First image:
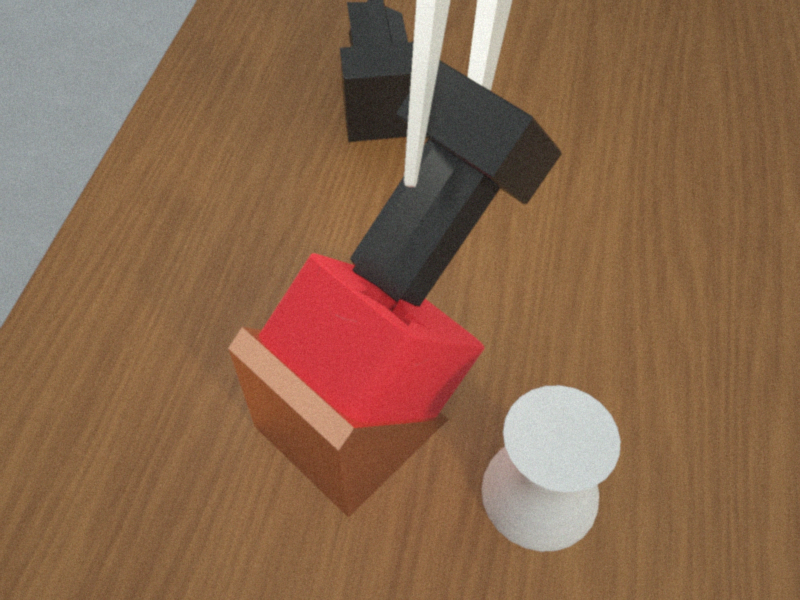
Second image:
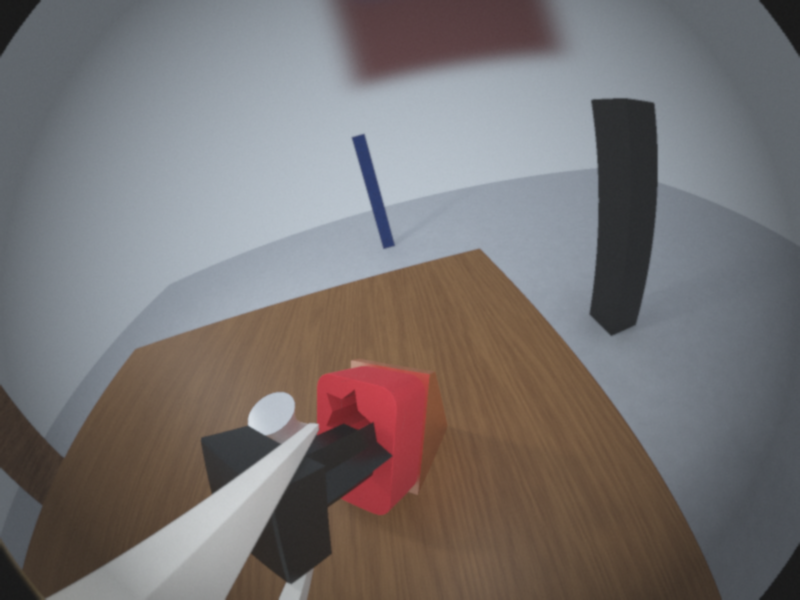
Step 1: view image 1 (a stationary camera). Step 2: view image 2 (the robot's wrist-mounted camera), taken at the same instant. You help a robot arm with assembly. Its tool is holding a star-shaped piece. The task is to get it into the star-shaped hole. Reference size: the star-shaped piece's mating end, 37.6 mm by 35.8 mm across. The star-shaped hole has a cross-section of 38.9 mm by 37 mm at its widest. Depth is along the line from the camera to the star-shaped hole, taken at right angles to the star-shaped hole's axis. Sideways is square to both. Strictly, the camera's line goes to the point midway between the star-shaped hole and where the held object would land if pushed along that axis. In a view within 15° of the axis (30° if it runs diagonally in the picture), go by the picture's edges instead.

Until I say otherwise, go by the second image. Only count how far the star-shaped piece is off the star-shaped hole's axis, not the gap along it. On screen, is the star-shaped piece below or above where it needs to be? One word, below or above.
below

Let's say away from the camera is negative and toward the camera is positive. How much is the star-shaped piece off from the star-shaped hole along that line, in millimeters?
+3 mm

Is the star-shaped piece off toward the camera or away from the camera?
toward the camera

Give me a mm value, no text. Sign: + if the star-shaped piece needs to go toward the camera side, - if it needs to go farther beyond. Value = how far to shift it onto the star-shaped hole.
-3
